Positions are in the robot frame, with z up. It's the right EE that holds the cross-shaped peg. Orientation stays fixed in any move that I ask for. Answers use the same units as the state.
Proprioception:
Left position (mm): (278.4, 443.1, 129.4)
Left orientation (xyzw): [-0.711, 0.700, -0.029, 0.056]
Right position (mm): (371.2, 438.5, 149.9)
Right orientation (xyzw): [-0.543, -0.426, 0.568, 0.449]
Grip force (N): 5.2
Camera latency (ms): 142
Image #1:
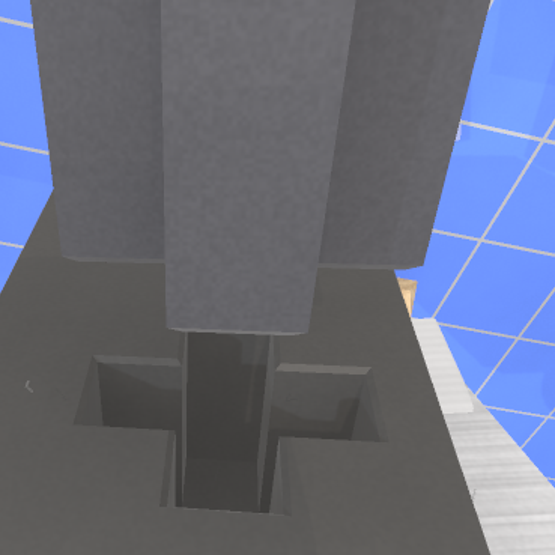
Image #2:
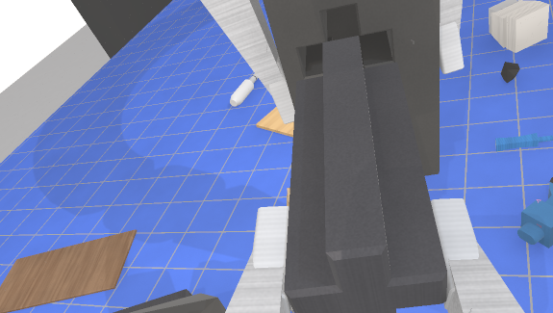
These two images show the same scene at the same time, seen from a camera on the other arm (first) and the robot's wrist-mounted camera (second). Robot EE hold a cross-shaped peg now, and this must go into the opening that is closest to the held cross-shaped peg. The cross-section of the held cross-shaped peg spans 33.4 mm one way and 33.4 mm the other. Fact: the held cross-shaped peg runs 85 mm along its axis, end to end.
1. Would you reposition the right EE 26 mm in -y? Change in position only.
(0.0, -26.0, 0.0)
